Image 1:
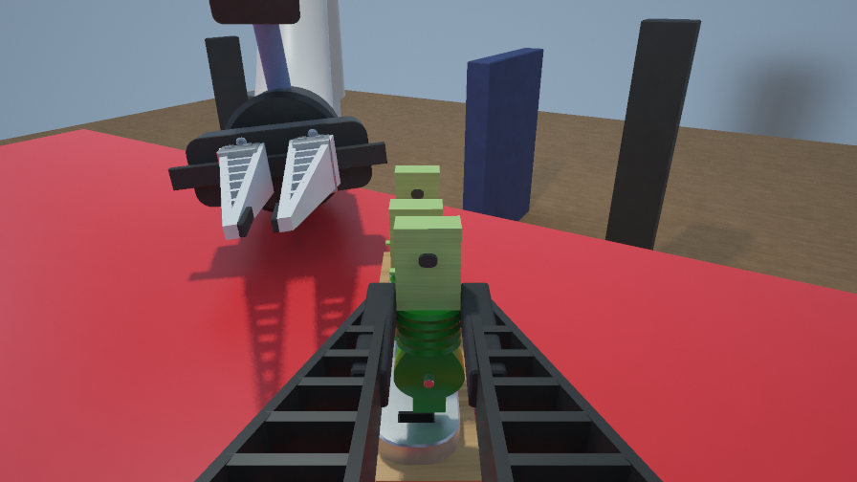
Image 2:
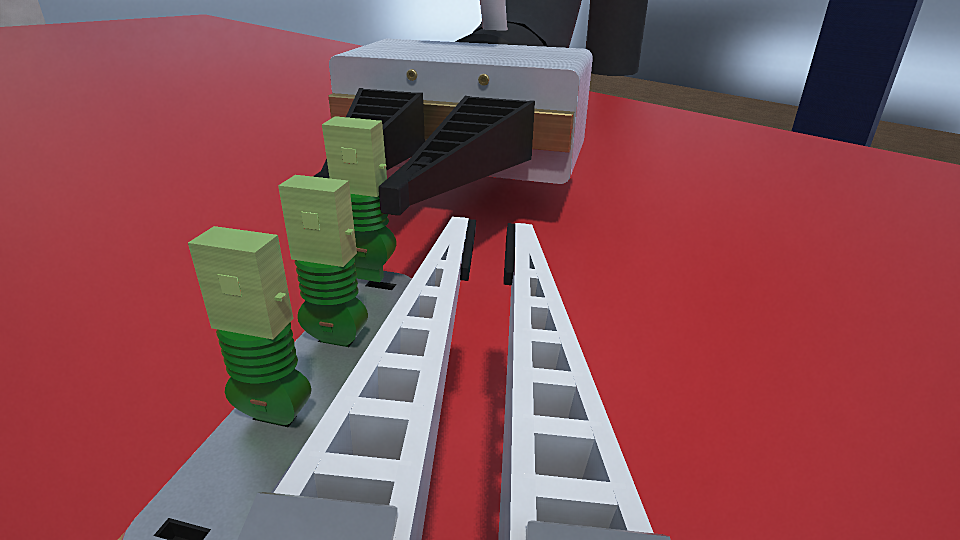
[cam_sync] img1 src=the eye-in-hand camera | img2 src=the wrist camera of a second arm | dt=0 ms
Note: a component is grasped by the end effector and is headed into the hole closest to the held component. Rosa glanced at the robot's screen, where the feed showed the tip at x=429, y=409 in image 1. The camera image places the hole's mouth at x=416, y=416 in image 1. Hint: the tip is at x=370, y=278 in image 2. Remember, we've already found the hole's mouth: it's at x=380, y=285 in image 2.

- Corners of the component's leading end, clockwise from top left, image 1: x=414, y=405, x=444, y=405, x=445, y=412, x=413, y=412
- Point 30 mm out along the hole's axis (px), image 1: x=415, y=330
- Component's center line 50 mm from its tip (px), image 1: x=427, y=248
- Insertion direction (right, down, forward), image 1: [0.00, 0.90, 0.44]
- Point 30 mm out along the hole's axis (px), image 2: x=374, y=208
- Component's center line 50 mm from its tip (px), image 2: x=354, y=144
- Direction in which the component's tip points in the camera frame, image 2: [-0.01, 0.84, 0.54]
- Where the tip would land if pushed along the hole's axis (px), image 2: x=370, y=284
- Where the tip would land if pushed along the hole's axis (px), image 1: x=429, y=415
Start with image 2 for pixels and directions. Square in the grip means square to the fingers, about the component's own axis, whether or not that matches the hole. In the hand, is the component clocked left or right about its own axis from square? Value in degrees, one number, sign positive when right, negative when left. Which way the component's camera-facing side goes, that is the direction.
0.0
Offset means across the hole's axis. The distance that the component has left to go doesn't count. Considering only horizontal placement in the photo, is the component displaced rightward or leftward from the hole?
It's displaced leftward.
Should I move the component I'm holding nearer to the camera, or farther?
I should move it nearer.
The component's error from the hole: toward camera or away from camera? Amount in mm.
Away from camera, 1 mm.
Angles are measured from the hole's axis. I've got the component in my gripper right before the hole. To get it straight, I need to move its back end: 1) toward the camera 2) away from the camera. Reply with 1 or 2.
2
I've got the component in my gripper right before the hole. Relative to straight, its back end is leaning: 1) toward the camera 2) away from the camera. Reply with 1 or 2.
1
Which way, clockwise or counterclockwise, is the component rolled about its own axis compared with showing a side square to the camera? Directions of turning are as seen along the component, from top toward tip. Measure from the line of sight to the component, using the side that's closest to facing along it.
Clockwise
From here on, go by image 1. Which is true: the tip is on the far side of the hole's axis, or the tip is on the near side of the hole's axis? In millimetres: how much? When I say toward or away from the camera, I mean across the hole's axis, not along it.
0 mm
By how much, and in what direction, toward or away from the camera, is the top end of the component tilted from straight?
2.6° away from the camera
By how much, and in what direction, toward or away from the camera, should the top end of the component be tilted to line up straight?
2.6° toward the camera
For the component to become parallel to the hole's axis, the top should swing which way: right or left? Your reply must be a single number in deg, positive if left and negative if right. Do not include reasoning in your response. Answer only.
-0.4
